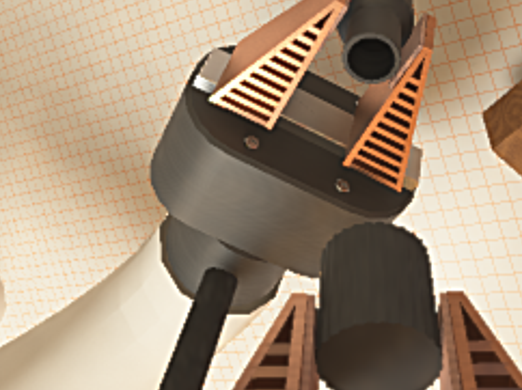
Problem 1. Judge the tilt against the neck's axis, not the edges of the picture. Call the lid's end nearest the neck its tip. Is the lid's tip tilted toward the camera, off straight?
Yes.
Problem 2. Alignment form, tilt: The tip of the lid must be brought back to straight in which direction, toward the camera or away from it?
The tip must be brought back 3° away from the camera.
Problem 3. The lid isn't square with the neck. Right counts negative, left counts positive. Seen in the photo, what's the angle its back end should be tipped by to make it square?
4°
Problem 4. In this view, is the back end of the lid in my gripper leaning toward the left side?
No
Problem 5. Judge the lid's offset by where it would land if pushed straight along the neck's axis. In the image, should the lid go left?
Yes
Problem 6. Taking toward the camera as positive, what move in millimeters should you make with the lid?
12 mm
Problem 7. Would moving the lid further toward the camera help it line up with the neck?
Yes
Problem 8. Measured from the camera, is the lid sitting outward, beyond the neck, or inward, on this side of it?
Outward
